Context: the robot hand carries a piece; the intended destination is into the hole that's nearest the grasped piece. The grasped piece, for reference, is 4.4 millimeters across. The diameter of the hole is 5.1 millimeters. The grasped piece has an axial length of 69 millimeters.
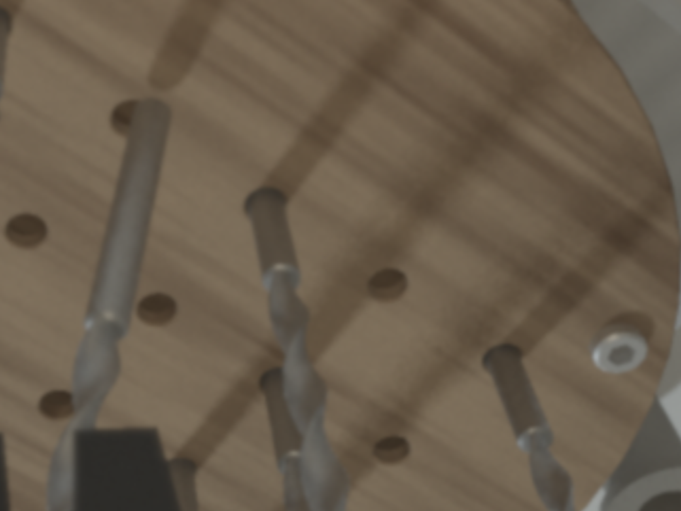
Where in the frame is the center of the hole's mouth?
(133, 119)
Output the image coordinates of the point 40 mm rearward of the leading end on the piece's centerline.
(87, 413)
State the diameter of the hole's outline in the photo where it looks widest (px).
44 px
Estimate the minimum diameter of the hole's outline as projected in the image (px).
36 px
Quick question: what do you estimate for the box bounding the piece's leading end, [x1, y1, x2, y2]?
[138, 98, 168, 121]
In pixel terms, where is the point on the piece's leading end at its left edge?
(138, 108)
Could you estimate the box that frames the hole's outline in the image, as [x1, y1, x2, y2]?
[111, 100, 154, 137]
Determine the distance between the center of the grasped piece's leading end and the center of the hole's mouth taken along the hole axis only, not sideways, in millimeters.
2.5 mm
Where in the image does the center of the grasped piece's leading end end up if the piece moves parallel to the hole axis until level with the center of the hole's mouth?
(152, 97)
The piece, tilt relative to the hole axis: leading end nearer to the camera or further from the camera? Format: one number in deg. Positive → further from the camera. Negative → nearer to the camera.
-9
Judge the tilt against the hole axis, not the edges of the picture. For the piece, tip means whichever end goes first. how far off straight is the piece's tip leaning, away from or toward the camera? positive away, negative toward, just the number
-9°
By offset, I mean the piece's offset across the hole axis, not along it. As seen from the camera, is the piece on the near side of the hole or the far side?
near
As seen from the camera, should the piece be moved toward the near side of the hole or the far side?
far
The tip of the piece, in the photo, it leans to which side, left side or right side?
right
